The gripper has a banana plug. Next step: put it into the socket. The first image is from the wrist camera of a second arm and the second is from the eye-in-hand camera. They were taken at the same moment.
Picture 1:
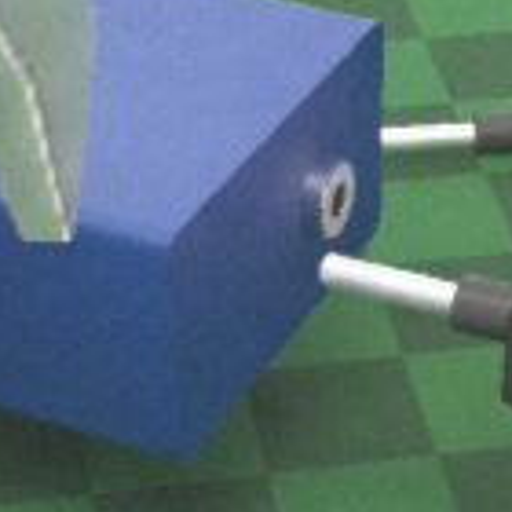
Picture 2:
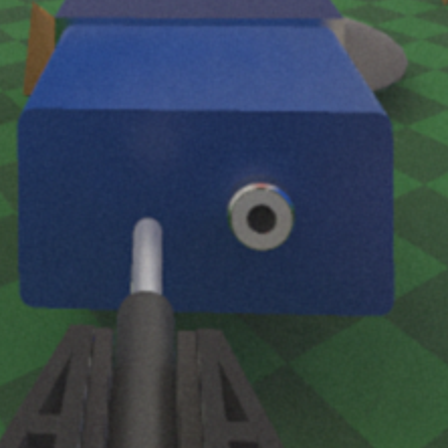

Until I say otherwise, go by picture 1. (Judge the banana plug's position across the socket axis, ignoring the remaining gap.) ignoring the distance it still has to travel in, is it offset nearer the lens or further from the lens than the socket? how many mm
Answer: nearer the lens, 15.3 mm
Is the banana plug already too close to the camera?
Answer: Yes
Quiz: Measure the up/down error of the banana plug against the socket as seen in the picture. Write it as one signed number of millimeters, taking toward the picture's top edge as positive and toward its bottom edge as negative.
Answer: -8.7 mm
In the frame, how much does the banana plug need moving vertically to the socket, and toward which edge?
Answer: 8.7 mm, toward the top edge
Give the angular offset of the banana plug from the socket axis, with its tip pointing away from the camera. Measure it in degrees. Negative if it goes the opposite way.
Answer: -2
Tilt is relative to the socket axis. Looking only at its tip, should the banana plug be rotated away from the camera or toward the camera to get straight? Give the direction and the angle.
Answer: Away from the camera, 2°
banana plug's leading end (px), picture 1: x=323, y=268
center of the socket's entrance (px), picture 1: x=338, y=200
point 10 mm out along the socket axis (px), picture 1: x=409, y=218
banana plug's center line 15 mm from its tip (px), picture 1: x=437, y=296
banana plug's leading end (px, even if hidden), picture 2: x=148, y=229
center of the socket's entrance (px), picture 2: x=261, y=219
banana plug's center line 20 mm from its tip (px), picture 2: x=145, y=330
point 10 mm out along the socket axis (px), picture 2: x=269, y=260
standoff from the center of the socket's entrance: 6.0 mm
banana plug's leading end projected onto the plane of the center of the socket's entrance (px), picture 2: x=150, y=206
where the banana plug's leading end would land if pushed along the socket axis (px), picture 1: x=279, y=257
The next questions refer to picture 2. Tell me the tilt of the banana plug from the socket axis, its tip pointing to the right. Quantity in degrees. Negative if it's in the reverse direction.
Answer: -2
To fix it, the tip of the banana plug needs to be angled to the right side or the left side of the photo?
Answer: It needs to be angled to the right side.
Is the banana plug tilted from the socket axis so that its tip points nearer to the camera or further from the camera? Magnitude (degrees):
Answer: 0°
